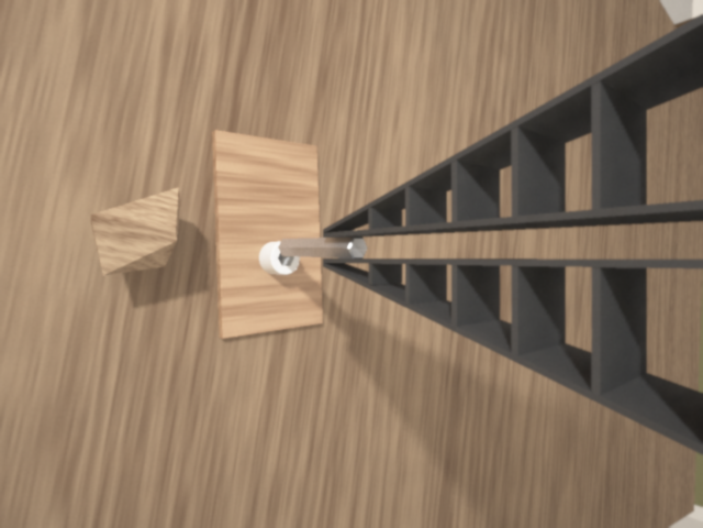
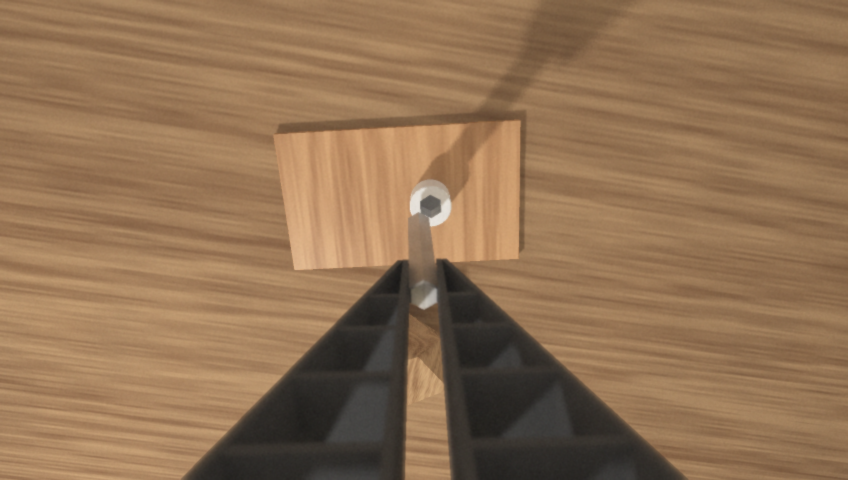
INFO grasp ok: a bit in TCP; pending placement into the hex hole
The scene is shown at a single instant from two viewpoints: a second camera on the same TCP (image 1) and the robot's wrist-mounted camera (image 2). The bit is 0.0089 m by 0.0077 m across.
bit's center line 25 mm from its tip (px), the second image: (420, 250)
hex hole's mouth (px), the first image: (286, 257)
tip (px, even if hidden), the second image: (418, 222)
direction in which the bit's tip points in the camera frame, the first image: [-0.58, -0.02, 0.81]
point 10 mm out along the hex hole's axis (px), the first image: (297, 257)
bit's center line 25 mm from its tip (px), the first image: (315, 247)
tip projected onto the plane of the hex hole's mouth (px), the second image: (418, 217)
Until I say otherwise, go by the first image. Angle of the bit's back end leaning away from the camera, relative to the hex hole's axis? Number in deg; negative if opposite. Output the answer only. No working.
-3
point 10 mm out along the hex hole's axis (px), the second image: (431, 214)
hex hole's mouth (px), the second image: (430, 206)
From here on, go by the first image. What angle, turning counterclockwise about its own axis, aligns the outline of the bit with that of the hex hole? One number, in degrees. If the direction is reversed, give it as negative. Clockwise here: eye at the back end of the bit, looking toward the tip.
+2
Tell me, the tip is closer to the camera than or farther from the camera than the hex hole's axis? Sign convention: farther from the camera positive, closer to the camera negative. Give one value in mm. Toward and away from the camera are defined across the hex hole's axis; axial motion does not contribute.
-4.0
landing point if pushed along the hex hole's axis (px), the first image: (278, 247)
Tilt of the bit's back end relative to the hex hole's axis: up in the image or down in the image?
down
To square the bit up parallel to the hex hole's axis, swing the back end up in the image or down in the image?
up
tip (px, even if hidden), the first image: (286, 247)
